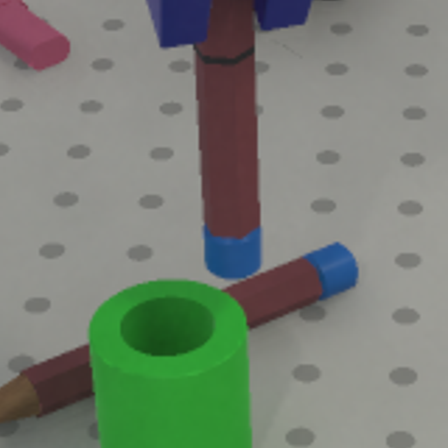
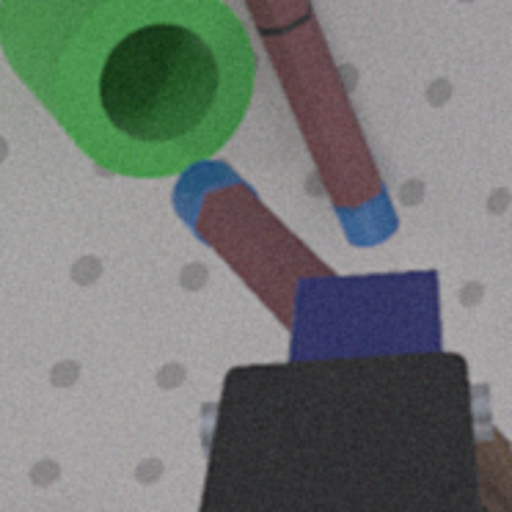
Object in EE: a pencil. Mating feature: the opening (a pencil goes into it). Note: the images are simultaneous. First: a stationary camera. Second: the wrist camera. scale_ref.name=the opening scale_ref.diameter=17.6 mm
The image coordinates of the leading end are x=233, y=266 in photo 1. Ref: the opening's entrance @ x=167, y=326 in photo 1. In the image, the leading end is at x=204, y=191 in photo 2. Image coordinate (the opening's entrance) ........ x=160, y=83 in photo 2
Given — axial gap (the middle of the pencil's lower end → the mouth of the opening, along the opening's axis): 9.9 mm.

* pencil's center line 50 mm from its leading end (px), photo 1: x=223, y=26
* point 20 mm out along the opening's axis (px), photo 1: x=161, y=238
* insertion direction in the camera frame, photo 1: [0.03, 0.75, 0.66]
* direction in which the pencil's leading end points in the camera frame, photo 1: [0.03, 0.75, 0.66]
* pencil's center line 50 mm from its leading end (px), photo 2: x=356, y=347
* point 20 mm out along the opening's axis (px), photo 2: x=210, y=129
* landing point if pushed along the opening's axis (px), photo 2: x=180, y=166
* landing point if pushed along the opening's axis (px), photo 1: x=235, y=308
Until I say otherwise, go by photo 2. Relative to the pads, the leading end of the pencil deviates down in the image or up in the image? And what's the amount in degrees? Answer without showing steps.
0°
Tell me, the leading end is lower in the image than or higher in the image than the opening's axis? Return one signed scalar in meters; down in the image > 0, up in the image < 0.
+0.0132
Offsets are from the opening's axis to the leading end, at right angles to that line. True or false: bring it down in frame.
False
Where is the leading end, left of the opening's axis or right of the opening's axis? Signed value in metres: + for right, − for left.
+0.0019
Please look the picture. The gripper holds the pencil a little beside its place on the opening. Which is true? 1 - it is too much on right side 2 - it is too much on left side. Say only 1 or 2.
1
